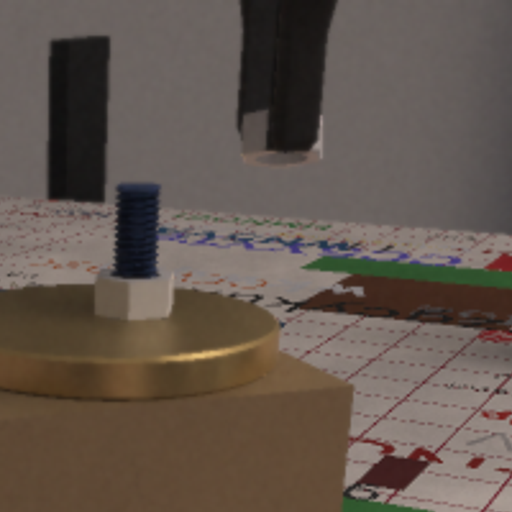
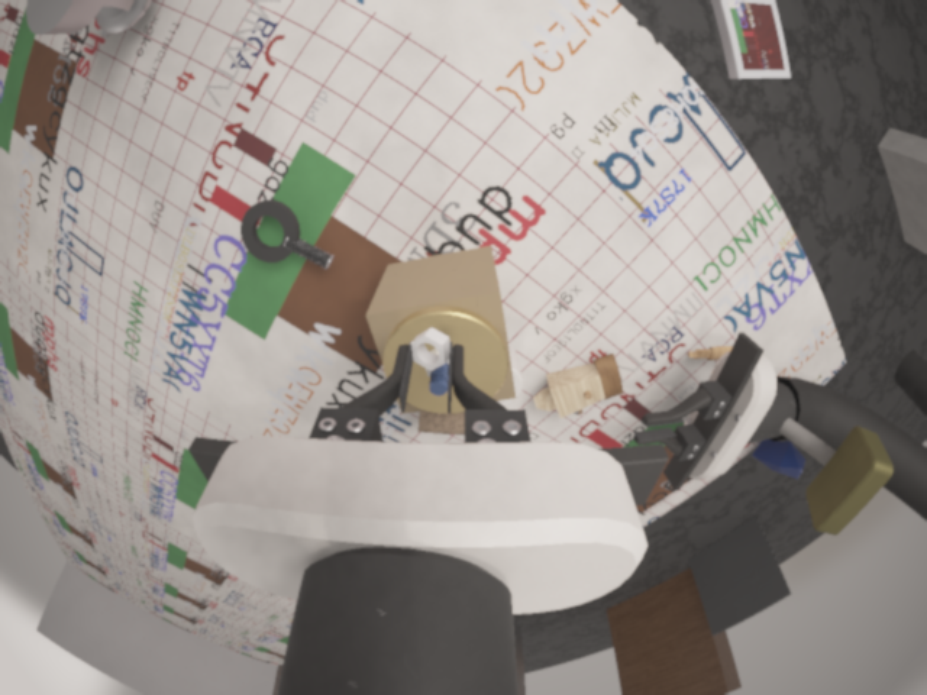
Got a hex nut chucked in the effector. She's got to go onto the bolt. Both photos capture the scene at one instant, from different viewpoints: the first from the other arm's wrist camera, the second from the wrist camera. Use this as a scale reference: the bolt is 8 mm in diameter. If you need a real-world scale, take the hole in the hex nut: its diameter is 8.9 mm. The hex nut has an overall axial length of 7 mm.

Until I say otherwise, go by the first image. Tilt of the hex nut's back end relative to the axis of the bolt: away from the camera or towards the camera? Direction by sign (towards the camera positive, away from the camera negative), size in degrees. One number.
-20
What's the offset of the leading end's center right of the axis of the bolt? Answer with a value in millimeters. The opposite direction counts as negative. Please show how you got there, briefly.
Leading end at (281, 158), bolt at (138, 185)
Gap along the axis ≈ 3.8 mm
Pushed straight on, it lands at (279, 181)
Its miss has a component of 141.0 px right
Scale that way ≈ 5.91 px/mm
Offset = 141.0 / 5.91 = 23.9 mm
So: 23.9
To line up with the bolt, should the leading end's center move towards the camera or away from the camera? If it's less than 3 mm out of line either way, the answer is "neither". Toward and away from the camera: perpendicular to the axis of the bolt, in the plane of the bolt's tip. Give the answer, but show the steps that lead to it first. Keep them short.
The first image: leading end at (281, 158), bolt at (138, 185)
The second image: leading end at (435, 344), bolt at (438, 389)
Let g be the gap along the axis, d the offset away from the first image's camera, and s the offset to the right in the first image
s ≈ 23.9 mm
In the first image it looks 4.5 mm out along the axis: 0.99 g + 0.13 d - 0.01 s = 4.5
In the second image it looks -2.6 mm across the axis (right is positive): -0.98 d + 0.17 s = -2.6
Solving: g = 3.9 mm, d = 6.8 mm
So: towards
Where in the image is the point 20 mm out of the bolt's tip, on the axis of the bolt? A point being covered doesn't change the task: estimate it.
(143, 60)
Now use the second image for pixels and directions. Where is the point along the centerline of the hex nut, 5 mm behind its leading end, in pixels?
(429, 351)
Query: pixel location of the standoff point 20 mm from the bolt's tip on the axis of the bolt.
(435, 422)
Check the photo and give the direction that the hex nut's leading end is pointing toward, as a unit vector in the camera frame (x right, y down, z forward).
[0.33, -0.47, 0.82]
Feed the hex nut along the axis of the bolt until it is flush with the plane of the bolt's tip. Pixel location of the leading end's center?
(435, 339)
